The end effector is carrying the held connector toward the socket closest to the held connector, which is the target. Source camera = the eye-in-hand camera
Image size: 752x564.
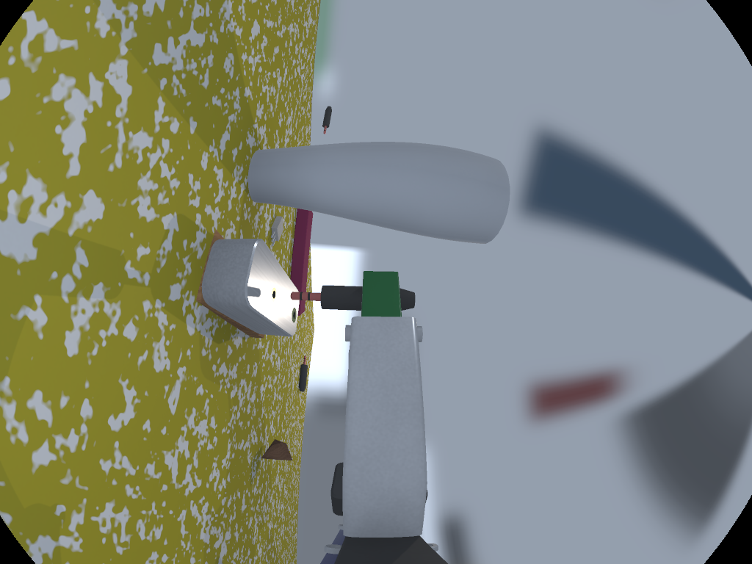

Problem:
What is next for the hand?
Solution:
It's lined up and straight, so guide it straight in.
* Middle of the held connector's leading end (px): (291, 295)
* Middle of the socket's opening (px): (273, 294)
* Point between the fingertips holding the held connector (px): (379, 292)
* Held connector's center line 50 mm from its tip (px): (408, 300)
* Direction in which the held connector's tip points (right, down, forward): [-1.00, -0.03, 0.02]
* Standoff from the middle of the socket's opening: 8.1 mm
